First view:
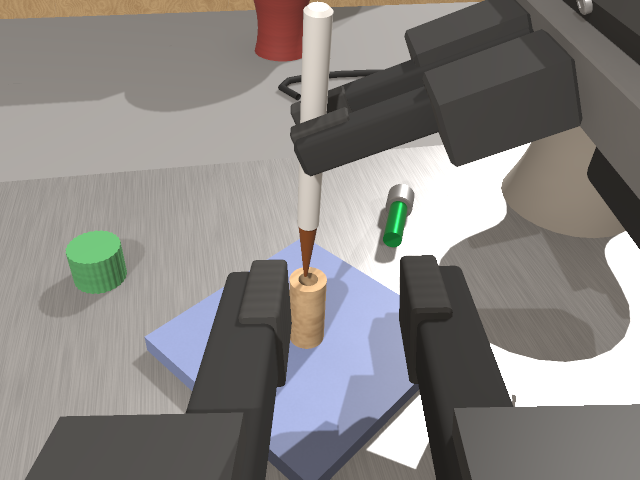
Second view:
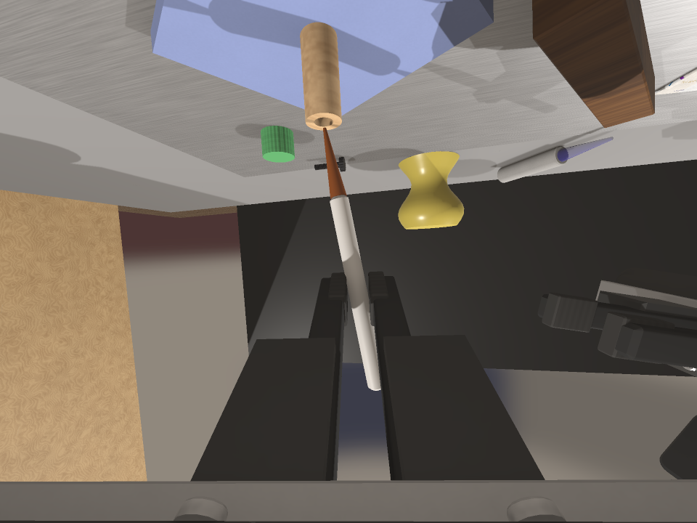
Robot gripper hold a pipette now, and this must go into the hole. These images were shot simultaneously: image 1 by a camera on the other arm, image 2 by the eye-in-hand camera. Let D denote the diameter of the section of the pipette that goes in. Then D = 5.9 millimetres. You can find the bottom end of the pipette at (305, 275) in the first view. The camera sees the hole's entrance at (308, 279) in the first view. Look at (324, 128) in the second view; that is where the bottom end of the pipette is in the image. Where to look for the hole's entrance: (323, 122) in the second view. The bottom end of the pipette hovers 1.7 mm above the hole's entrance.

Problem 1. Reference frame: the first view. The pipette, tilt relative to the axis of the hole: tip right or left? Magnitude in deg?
left, 0.9°
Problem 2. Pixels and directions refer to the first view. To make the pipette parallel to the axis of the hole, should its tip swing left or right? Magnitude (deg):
right, 0.9°
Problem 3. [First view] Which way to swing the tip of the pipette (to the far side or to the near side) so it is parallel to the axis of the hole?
near side
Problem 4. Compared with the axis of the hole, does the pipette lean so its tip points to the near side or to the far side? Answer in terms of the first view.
far side
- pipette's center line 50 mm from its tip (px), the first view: (311, 159)
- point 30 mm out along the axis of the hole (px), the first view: (310, 206)
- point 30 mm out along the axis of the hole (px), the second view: (329, 210)
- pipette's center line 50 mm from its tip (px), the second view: (353, 268)
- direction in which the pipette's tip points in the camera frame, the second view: [-0.20, -0.98, -0.04]
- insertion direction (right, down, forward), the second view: [-0.06, -1.00, -0.06]
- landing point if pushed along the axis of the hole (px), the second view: (324, 123)
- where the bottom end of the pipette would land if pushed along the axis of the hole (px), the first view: (305, 279)
